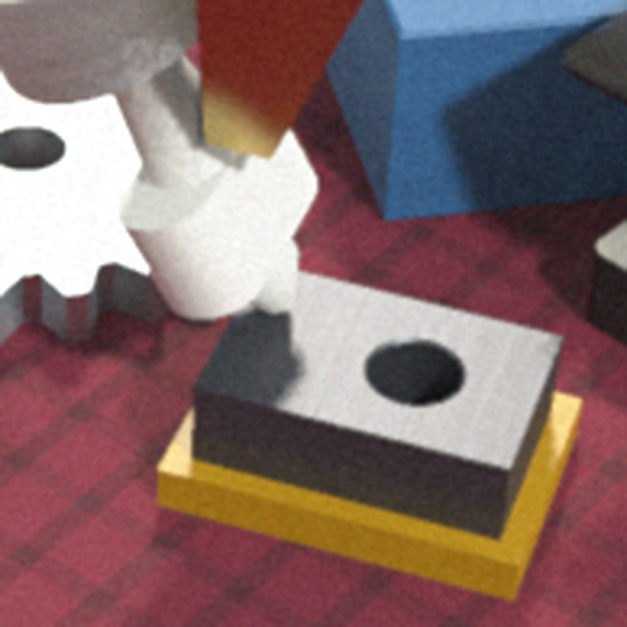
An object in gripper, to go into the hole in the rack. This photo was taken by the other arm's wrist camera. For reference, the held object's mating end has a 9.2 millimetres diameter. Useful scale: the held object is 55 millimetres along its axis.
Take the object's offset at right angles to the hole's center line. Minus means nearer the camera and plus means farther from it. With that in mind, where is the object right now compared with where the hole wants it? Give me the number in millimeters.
+9.0 mm

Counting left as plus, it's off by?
15.5 mm

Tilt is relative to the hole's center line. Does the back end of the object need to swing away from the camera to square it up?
Yes

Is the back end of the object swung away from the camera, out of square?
No

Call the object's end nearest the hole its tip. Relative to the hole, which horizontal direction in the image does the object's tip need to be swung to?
Left
